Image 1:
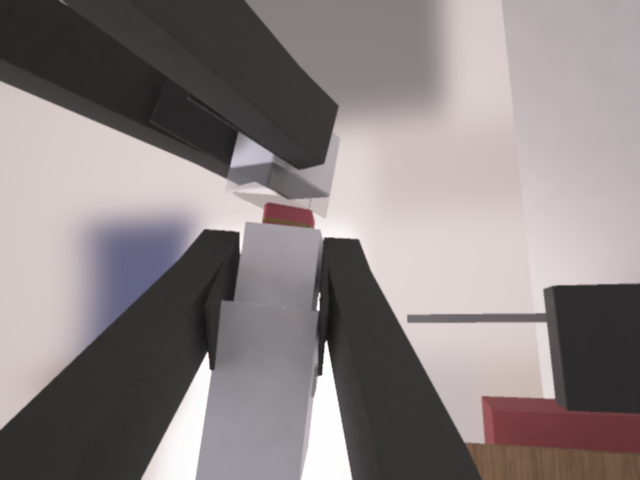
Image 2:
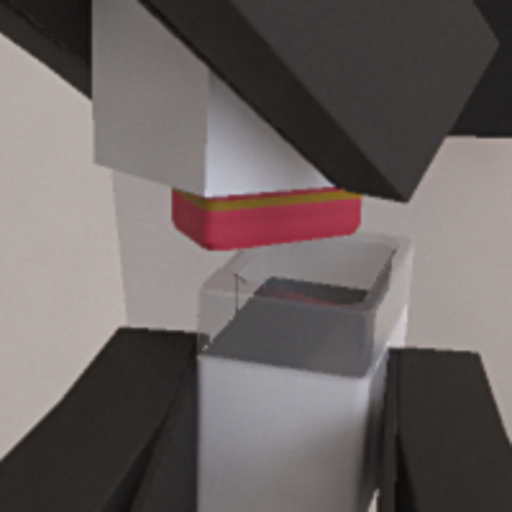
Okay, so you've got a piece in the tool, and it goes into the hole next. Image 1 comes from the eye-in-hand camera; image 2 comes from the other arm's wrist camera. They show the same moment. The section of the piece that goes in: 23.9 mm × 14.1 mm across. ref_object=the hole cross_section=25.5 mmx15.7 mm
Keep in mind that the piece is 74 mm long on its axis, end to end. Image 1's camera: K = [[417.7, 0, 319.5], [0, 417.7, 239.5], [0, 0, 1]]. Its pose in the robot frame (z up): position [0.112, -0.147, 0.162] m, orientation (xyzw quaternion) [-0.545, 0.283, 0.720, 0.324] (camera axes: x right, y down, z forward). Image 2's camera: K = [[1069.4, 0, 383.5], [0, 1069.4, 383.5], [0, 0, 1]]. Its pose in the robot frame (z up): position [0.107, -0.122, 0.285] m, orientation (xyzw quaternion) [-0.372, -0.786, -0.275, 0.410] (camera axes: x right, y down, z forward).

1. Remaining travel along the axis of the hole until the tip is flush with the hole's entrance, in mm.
2.7 mm
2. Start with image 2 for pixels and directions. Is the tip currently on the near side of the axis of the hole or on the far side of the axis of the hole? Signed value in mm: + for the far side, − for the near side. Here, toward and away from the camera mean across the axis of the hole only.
+1.5
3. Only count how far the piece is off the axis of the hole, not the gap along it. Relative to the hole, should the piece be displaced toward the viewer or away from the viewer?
Toward the viewer
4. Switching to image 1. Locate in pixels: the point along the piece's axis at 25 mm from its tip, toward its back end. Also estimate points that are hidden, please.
(282, 292)
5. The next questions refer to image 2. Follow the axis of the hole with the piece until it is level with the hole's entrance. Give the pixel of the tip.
(253, 252)
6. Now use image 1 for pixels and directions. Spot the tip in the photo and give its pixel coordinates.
(292, 213)
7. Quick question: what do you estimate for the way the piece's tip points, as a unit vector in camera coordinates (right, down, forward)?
[0.11, -0.98, 0.15]
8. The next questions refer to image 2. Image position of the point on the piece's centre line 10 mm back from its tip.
(258, 147)
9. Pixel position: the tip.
(254, 231)
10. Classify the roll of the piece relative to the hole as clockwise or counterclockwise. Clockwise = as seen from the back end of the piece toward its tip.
clockwise
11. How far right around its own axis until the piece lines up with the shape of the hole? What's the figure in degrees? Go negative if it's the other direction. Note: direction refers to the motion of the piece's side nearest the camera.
+34
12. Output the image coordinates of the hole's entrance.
(315, 260)
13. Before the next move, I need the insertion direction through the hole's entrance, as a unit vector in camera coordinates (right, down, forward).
[-0.08, 0.90, 0.42]
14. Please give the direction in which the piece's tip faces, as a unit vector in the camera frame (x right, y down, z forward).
[-0.08, 0.94, 0.34]
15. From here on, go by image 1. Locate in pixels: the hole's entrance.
(277, 206)
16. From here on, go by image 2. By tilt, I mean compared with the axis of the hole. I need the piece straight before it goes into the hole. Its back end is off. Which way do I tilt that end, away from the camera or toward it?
Toward the camera.
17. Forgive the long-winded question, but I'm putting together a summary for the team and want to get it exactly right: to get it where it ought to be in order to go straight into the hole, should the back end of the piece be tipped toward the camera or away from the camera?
Toward
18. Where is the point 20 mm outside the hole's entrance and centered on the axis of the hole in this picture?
(325, 92)
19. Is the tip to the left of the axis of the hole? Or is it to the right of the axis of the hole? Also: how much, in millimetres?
7.5 mm left
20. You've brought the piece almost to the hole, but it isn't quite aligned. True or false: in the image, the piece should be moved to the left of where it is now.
False
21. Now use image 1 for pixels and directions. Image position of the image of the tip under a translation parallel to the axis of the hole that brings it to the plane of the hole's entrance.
(293, 204)
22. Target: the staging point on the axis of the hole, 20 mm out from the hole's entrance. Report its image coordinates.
(264, 265)
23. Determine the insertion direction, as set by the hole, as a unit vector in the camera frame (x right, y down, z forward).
[0.18, -0.96, 0.21]
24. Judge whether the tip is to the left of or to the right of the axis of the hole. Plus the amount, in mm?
5.2 mm right
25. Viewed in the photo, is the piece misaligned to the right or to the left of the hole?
Right
